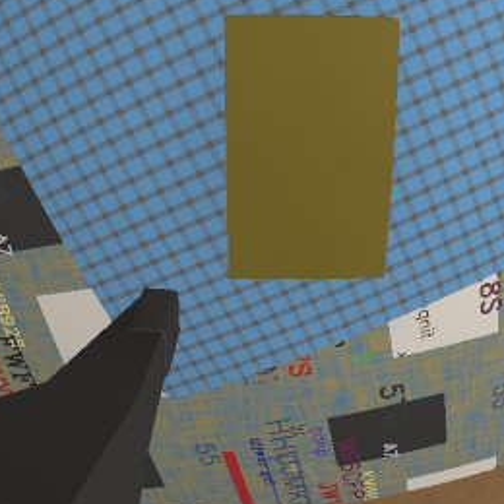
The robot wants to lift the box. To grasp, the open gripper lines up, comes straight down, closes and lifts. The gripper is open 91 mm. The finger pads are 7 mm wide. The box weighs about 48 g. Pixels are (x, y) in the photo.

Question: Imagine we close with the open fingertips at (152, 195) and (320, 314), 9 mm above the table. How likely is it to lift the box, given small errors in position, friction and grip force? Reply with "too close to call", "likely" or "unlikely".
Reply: unlikely
